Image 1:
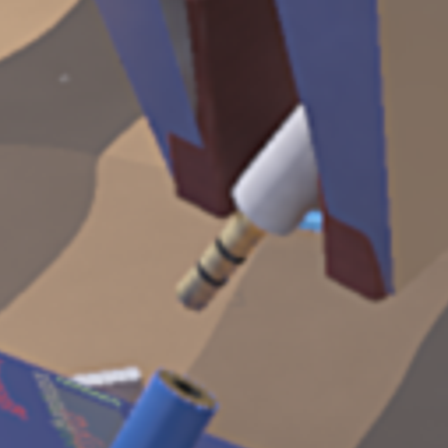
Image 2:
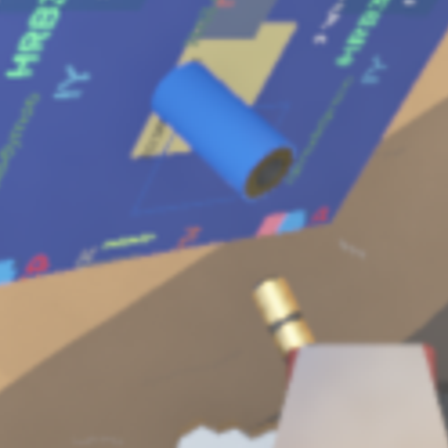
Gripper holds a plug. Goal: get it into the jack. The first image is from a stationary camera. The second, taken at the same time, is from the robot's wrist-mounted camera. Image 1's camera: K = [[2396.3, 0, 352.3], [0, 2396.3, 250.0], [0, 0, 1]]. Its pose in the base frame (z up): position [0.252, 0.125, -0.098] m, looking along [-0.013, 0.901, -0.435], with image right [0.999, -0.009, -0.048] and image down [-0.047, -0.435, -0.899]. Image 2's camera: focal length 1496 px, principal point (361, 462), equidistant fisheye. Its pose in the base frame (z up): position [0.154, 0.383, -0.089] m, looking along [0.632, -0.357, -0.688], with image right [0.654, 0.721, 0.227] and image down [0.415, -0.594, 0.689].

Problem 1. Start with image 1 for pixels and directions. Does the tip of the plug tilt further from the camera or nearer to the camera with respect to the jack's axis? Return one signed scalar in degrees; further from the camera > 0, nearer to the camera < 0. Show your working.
If it were straight, the plug would be seen about 76° from end-on
It's seen about 56° from end-on
Its back end leans 76 - 56 = 20° nearer to the camera, so its tip points further from the camera
Answer: 20

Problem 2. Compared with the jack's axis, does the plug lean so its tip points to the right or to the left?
left

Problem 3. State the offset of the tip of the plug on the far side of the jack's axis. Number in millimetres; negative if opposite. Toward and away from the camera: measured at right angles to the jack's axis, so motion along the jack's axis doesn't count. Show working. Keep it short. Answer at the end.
Image 1: tip at (188, 301), jack at (187, 389)
Image 2: tip at (265, 282), jack at (269, 172)
Let g be the gap along the axis, d the offset away from image 1's camera, and s the offset to the right in image 1
s ≈ -4.4 mm
In image 1 it looks 7.5 mm out along the axis: 0.96 g + 0.28 d = 7.5
In image 2 it looks 8.2 mm across the axis (down is positive): -1.0 d - 0.03 s = 8.2
Solving: g = 10.2 mm, d = -8.1 mm
Answer: -8.1
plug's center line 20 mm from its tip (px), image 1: (300, 165)
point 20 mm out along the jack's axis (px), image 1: (283, 225)
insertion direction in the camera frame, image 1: [-0.50, 0.84, 0.20]
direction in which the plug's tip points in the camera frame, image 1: [-0.56, 0.65, 0.51]
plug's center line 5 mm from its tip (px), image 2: (287, 326)
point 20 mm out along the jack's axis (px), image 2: (400, 296)
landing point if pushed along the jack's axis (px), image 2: (200, 218)
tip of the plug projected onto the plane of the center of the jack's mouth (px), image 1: (138, 387)
